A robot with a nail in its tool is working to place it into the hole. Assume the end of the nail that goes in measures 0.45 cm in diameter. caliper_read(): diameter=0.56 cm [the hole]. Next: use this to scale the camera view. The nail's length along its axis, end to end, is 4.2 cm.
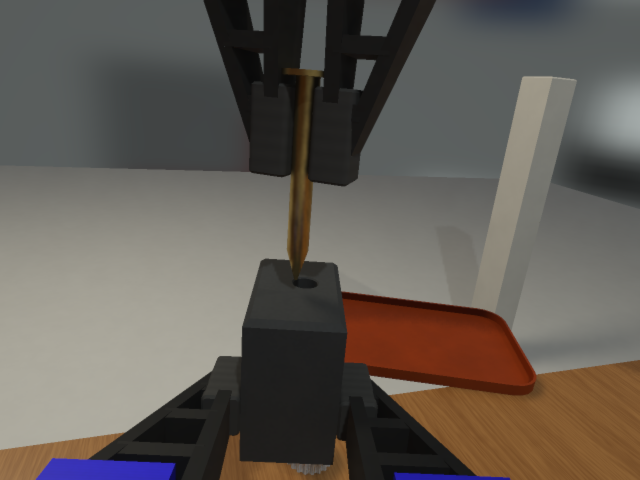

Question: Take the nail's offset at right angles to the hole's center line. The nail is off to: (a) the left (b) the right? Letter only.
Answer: a

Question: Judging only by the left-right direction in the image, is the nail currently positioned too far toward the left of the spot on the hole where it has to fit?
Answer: Yes

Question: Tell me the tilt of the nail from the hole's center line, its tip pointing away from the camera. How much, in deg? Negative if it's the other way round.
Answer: 0

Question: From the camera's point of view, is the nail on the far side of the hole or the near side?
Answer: The near side

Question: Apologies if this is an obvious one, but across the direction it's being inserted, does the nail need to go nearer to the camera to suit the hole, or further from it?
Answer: further

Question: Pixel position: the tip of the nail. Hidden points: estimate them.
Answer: x=295, y=279

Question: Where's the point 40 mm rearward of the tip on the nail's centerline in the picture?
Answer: x=308, y=79

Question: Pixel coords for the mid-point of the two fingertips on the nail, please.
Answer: x=303, y=176

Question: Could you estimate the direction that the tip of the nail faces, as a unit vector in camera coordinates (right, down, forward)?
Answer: [-0.08, 0.94, 0.33]

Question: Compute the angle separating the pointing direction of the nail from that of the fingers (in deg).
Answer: 1°

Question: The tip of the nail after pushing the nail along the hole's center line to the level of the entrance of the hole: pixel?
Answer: x=294, y=291

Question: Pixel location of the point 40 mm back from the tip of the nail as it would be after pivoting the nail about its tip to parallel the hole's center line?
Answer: x=308, y=79
